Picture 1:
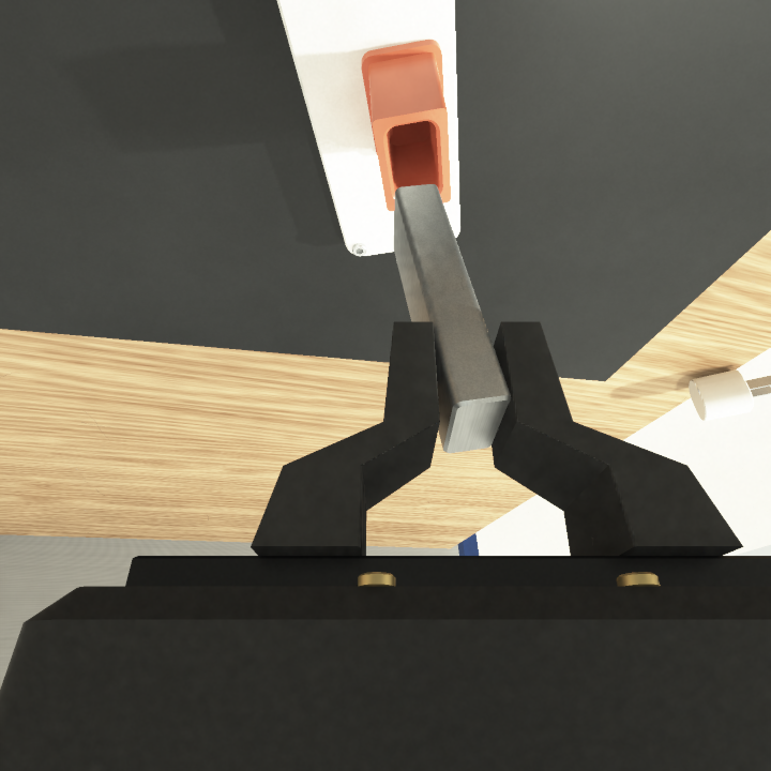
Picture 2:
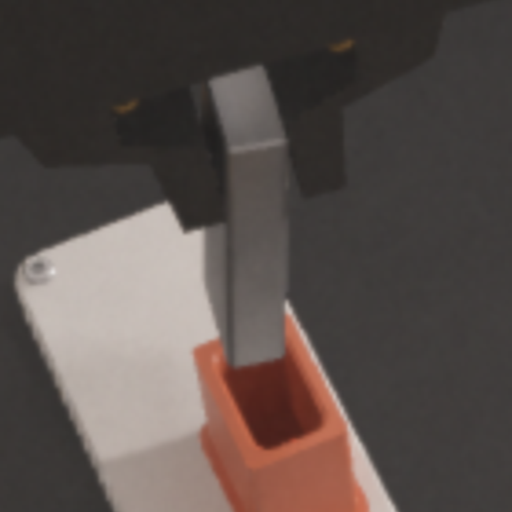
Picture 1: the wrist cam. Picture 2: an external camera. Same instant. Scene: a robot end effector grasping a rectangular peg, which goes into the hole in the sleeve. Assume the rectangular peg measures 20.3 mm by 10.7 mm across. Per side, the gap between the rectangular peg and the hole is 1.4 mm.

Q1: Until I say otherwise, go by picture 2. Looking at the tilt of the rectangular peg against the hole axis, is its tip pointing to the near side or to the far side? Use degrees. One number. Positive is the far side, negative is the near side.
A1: -1

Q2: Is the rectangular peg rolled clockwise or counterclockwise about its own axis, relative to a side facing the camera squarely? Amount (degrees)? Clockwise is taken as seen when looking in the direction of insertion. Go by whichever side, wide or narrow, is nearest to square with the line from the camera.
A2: 14° counterclockwise

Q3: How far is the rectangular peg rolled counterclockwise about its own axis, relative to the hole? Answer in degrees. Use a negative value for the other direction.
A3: -9

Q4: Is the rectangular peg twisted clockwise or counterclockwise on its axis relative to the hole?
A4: clockwise
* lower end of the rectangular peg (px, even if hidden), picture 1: (414, 218)
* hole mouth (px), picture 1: (414, 164)
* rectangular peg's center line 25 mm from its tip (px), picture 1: (434, 288)
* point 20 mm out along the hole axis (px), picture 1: (421, 210)
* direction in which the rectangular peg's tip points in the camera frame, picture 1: [-0.16, -0.83, 0.54]
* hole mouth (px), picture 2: (269, 389)
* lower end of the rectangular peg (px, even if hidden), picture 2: (244, 319)
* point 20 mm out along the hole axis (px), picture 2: (258, 330)
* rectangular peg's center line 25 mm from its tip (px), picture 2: (244, 234)
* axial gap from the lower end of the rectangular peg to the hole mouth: 23.7 mm
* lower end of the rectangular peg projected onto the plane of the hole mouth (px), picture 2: (256, 389)
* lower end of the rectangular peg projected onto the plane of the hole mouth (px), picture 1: (406, 162)
